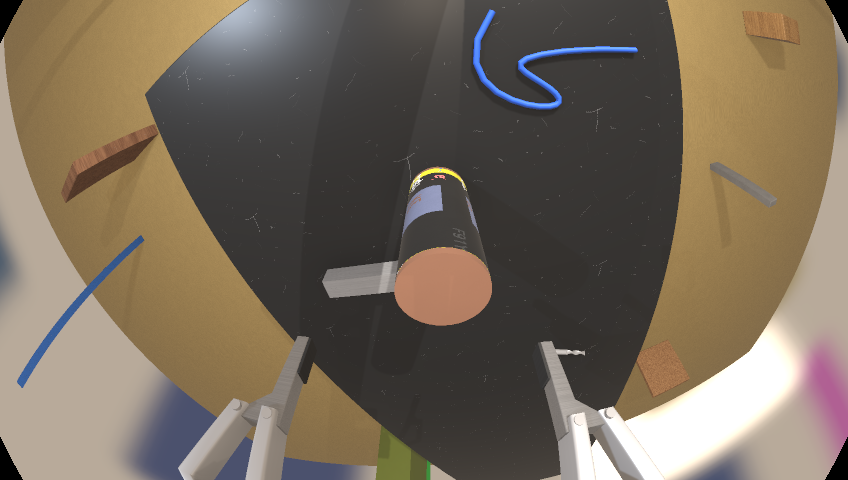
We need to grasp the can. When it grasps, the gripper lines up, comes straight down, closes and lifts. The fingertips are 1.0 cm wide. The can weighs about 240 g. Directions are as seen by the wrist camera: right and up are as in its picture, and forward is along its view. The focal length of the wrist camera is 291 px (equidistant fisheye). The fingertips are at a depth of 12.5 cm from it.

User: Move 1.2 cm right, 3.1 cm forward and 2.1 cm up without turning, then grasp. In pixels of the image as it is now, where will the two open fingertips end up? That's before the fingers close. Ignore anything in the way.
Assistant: (351, 290) and (536, 292)

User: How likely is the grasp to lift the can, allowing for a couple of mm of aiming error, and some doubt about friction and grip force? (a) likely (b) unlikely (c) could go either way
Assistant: c

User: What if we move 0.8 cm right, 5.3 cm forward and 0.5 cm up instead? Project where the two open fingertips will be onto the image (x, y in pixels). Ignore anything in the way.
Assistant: (354, 310) and (516, 312)

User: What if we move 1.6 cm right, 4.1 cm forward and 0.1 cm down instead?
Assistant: (364, 324) and (534, 325)
